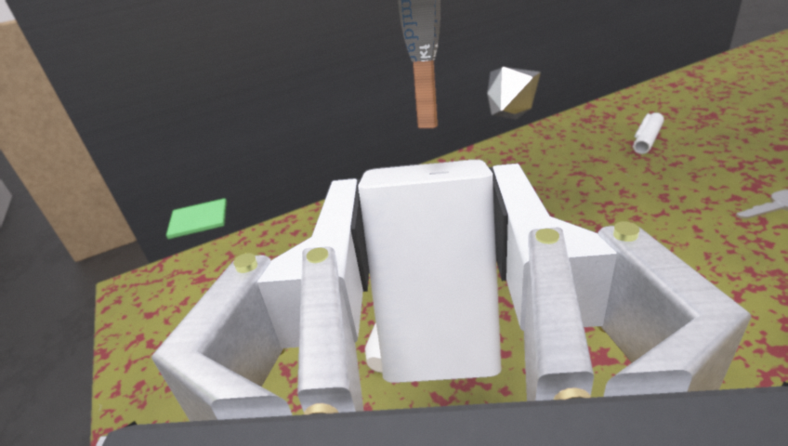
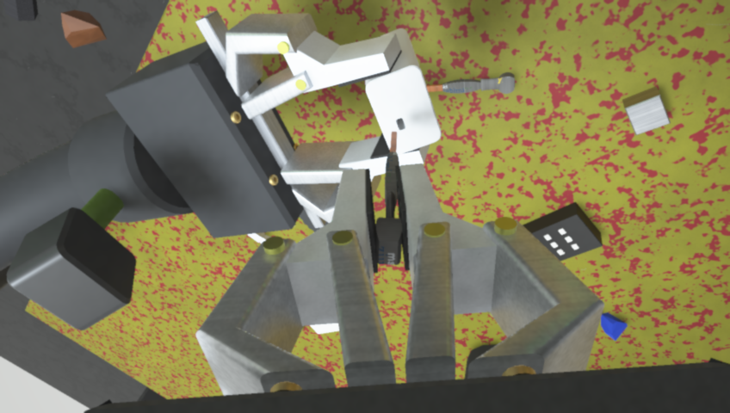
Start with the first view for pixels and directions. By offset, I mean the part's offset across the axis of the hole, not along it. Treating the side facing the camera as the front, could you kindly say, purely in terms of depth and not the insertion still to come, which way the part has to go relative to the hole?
Toward the back

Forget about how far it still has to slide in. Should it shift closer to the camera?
No

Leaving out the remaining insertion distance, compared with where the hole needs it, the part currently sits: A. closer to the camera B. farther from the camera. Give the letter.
A

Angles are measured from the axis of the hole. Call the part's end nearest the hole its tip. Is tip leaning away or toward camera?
away

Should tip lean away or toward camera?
toward

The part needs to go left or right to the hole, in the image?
Right
